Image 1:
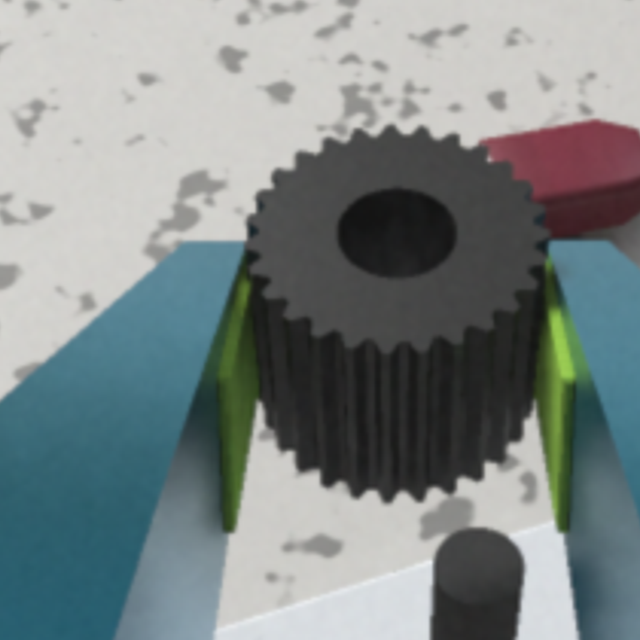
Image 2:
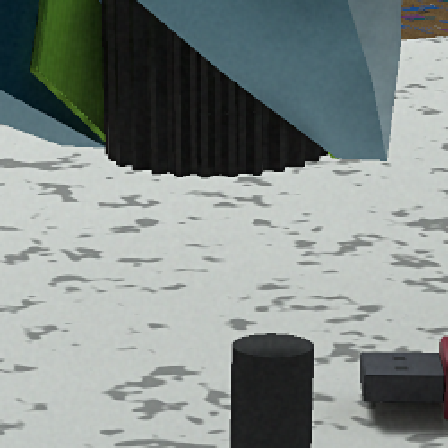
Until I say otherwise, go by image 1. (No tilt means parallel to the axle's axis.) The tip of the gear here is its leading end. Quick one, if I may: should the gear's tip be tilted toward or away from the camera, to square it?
Toward
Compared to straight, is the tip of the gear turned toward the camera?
No
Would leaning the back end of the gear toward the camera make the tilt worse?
Yes
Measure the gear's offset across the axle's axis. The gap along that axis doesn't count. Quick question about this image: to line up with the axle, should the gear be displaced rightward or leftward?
It should be displaced rightward.
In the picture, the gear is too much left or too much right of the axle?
Too much left
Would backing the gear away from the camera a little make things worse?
Yes
